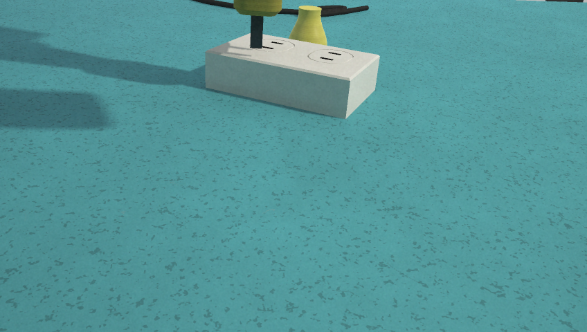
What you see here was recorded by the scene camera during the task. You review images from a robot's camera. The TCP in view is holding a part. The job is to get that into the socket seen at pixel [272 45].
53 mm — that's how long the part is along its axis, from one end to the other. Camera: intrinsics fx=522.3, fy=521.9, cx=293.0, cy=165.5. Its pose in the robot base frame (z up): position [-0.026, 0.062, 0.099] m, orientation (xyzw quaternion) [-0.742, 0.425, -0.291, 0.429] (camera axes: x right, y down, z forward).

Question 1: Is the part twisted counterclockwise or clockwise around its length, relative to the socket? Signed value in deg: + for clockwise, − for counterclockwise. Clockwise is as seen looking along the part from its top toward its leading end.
-27

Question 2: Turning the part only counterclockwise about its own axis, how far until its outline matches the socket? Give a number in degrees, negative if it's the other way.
-27

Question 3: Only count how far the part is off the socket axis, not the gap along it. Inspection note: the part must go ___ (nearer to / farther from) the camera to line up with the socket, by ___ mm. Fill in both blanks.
Farther from, 19.4 mm

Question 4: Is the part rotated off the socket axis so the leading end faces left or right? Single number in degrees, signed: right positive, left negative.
0

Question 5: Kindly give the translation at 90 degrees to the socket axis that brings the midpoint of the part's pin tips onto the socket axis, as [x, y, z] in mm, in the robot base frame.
[21.2, 2.2, 0.0]

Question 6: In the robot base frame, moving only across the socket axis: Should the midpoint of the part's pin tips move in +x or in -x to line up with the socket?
+x

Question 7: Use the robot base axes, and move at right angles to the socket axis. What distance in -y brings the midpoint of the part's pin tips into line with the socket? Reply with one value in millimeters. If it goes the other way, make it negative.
-2.2

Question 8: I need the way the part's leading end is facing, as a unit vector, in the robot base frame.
[-0.03, -0.01, -1.00]
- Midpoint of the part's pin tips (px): (256, 45)
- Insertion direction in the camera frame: [-0.07, 0.88, 0.46]
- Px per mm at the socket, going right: 1.7
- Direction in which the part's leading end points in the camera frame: [-0.07, 0.90, 0.44]
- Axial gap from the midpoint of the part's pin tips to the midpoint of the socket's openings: 4.5 mm
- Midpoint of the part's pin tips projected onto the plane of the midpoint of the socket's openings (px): (256, 53)
